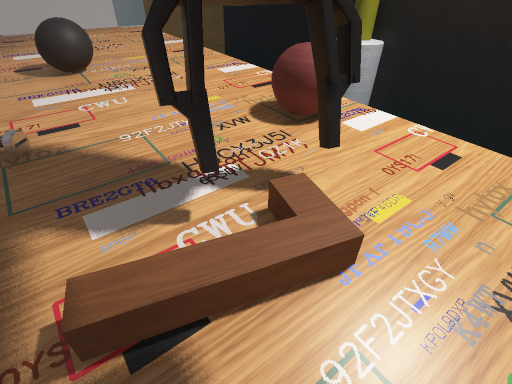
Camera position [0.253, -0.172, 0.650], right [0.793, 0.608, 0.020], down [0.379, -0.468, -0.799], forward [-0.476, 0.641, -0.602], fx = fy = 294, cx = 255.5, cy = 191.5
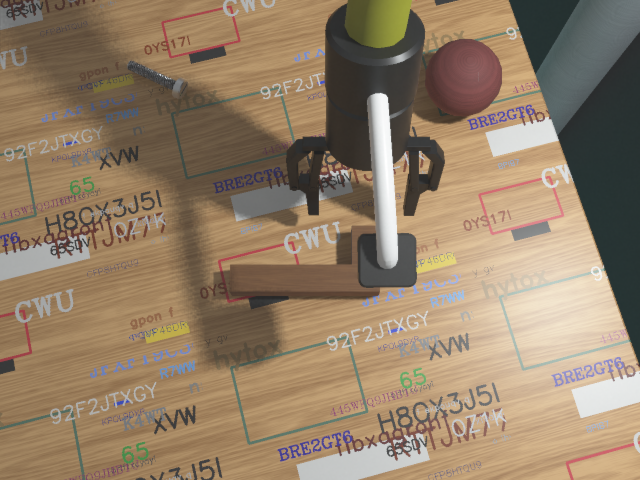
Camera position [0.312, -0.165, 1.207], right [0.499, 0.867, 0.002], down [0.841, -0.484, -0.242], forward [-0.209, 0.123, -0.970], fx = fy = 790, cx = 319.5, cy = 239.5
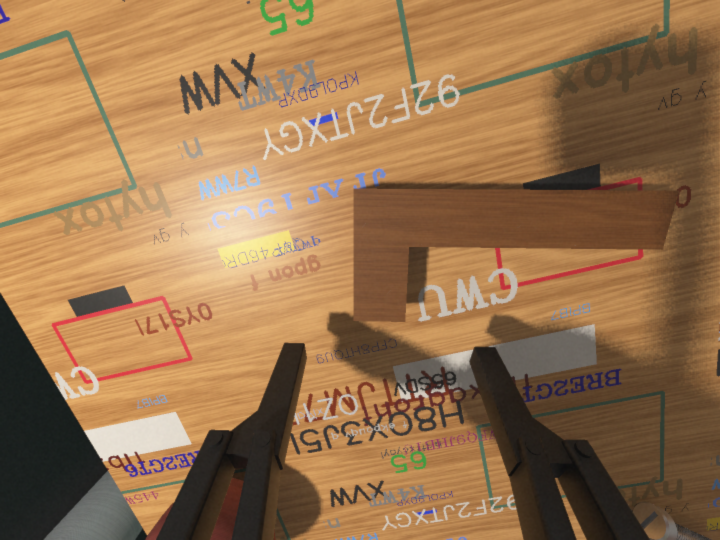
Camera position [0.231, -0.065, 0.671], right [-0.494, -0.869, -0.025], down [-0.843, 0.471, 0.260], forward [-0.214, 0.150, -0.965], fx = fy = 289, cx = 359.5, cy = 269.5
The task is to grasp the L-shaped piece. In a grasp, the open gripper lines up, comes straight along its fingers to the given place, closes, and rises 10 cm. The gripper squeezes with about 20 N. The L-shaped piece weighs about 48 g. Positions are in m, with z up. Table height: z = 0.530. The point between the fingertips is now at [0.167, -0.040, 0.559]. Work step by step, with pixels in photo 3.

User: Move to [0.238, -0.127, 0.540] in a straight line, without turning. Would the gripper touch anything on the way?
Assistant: Path of the gripper's tip: [388, 352] to [493, 96]
Height above the table: 0.029 m to 0.010 m
After 0.049 m, a finger hits the L-shaped piece at [540, 248].
Answer: Yes.
